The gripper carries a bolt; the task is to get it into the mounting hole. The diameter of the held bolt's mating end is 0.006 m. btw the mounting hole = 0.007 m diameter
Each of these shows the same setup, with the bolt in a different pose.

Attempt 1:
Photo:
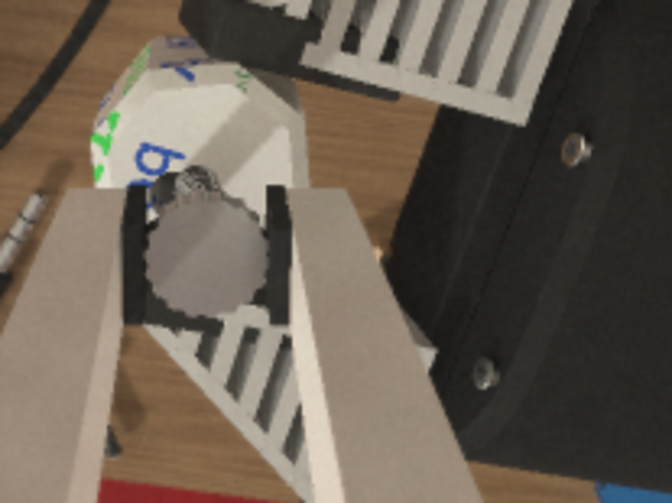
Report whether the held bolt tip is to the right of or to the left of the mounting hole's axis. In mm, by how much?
right, 3 mm
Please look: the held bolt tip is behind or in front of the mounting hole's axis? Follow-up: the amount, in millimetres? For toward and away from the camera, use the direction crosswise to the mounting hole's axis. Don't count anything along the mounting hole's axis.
in front, 2 mm
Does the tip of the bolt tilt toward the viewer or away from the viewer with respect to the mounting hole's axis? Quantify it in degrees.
0°
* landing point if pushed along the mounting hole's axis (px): (196, 184)
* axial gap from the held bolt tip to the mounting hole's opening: 1 mm

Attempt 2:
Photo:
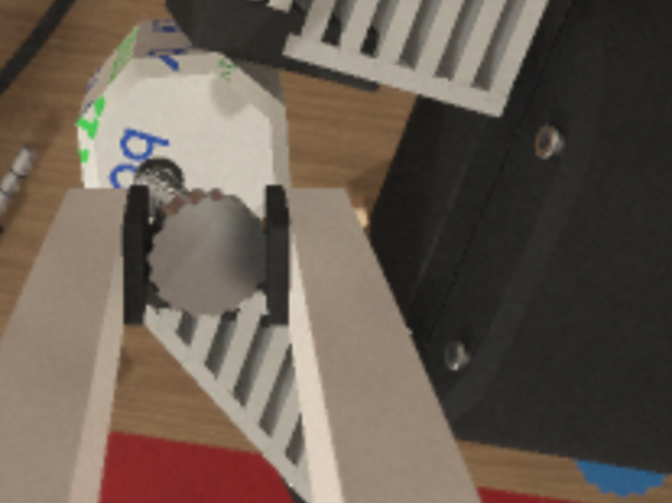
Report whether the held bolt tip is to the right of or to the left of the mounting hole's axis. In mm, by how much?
0 mm
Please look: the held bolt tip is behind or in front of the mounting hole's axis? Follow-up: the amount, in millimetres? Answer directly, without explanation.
in front, 2 mm
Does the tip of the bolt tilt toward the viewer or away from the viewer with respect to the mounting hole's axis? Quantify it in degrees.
away, 4°
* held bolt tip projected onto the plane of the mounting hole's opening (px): (158, 170)
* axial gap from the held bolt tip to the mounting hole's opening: 7 mm

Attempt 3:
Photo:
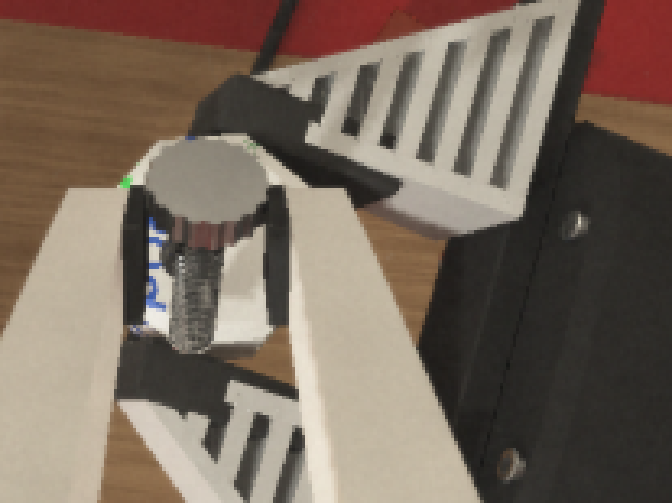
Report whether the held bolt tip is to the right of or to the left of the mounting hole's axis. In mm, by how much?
right, 1 mm
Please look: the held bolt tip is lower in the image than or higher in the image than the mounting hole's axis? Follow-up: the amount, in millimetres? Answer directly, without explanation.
lower, 12 mm
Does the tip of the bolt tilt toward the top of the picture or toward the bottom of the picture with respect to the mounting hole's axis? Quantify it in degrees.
down, 32°
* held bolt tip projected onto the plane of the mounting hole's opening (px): (189, 342)
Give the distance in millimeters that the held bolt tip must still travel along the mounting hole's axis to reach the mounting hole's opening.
Can't tell exactly when looking along the axis: probably 0 to 20 mm. A side view would settle it.

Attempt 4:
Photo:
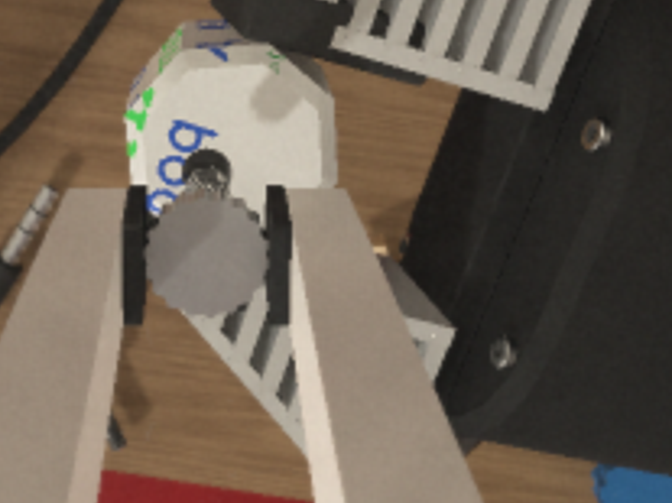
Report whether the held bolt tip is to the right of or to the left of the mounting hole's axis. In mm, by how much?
0 mm
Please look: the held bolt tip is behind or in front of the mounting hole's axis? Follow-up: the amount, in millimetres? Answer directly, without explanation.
0 mm
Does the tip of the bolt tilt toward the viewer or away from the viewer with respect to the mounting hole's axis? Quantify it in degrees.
0°
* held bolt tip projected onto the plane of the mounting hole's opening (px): (206, 173)
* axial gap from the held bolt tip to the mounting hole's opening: 7 mm

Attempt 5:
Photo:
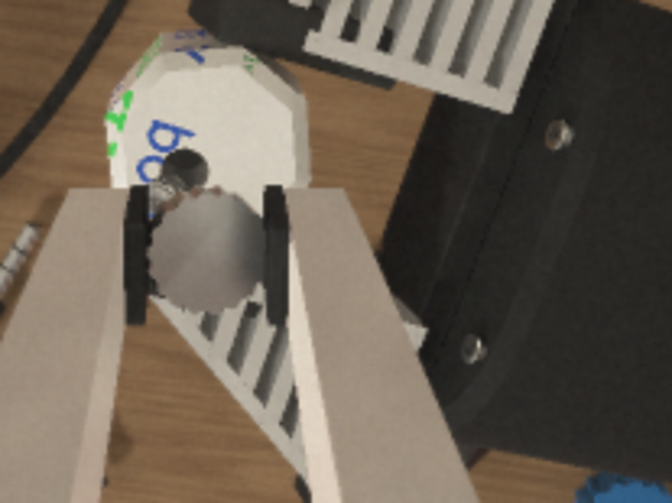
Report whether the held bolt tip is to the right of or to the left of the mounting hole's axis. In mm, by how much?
left, 2 mm
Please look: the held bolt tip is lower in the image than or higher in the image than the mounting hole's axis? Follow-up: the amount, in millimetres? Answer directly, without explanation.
0 mm
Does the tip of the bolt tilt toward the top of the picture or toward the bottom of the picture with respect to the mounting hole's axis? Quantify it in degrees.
0°
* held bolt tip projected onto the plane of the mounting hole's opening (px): (167, 171)
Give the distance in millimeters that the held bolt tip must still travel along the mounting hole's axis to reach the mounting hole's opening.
Can't tell exactly when looking along the axis: probably 10 to 30 mm. A side view would settle it.
